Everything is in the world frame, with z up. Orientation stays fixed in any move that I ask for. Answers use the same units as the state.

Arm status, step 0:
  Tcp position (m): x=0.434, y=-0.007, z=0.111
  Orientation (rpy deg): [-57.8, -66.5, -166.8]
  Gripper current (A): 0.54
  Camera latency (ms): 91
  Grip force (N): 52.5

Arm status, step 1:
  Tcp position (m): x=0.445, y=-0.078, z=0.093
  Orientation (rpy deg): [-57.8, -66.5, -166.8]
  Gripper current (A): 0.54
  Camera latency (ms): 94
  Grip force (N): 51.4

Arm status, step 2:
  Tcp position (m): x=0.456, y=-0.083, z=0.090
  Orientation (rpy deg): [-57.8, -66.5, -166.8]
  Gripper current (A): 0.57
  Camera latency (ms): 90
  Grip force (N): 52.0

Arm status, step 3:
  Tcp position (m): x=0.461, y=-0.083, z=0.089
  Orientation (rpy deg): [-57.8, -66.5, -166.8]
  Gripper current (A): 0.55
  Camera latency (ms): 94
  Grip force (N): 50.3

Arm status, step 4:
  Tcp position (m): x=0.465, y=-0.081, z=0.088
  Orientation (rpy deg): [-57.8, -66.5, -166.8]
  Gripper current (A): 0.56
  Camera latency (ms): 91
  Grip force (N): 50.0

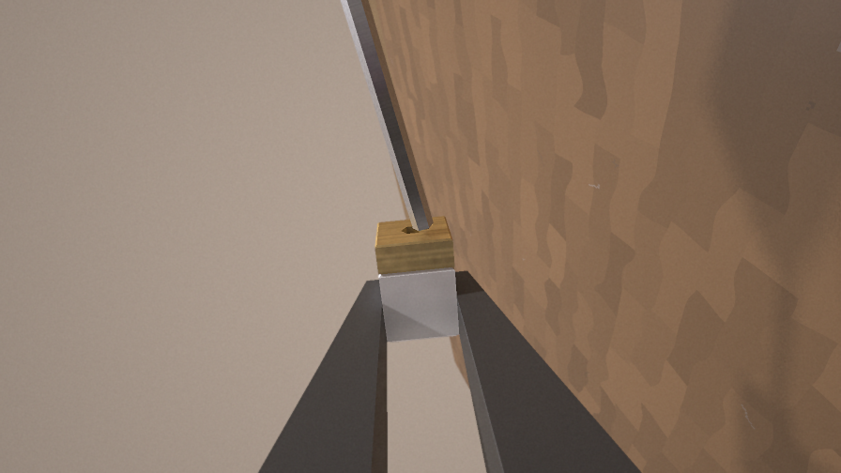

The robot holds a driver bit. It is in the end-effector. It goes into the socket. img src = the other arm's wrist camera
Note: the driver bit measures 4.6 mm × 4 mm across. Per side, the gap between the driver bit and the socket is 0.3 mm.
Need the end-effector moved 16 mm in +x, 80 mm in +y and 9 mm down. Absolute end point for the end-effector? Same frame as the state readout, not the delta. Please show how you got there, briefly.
Now at x=0.465, y=-0.081, z=0.088
Move by x=0.016, y=0.080, z=-0.009
x: 0.465 + 0.016 = 0.481
y: -0.081 + 0.080 = -0.001
z: 0.088 - 0.009 = 0.079
Final answer: x=0.481, y=-0.001, z=0.079
